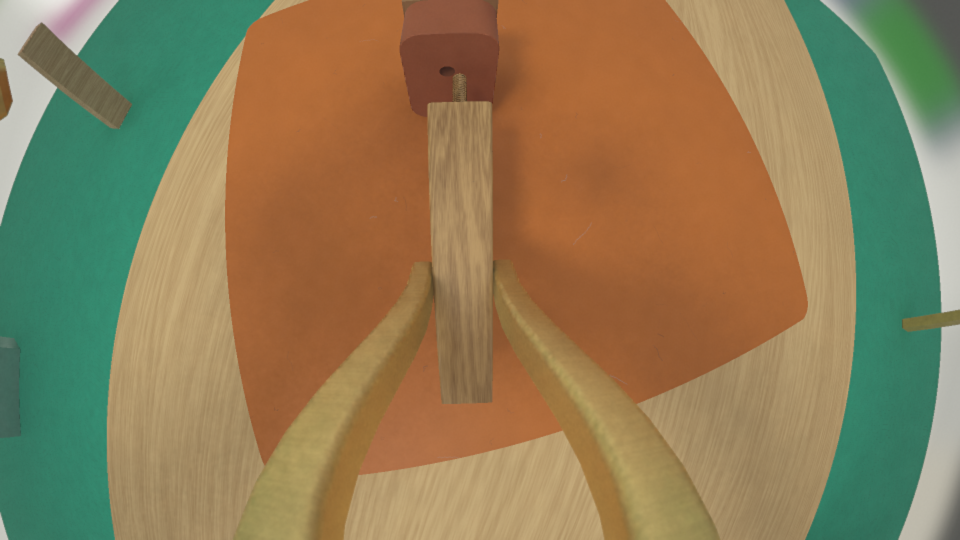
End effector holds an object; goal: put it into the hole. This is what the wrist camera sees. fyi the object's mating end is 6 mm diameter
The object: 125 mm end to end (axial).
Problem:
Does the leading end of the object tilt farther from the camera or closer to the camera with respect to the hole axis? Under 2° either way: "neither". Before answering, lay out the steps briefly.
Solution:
Leading end at [459, 77]
50 mm back along its center line: [460, 185]
If it were straight, that would be at [459, 182]
The difference has a component of 2.6 px farther from the camera
At about 1.16 px/mm, that's 2.6 / 1.16 = 2.2 mm
Its rear end leans asin(2.2 / 50) = 3° that way, so its leading end points closer to the camera
=> closer
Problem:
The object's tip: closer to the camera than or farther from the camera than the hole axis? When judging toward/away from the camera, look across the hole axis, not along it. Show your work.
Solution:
Leading end at [459, 77], hole at [447, 71]
Gap along the axis ≈ 9.2 mm
Pushed straight in, it lands at [459, 62]
Its miss has a component of 8.9 px closer to the camera
Scale that way ≈ 1.5 px/mm
Offset = 8.9 / 1.5 = 5.9 mm
=> closer
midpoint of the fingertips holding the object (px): [462, 272]
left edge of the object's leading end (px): [452, 77]
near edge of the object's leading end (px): [459, 73]
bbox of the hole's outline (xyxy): [439, 66, 455, 76]
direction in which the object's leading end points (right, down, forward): [-0.03, -0.99, 0.14]
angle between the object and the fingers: 58°
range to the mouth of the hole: 16.6 cm
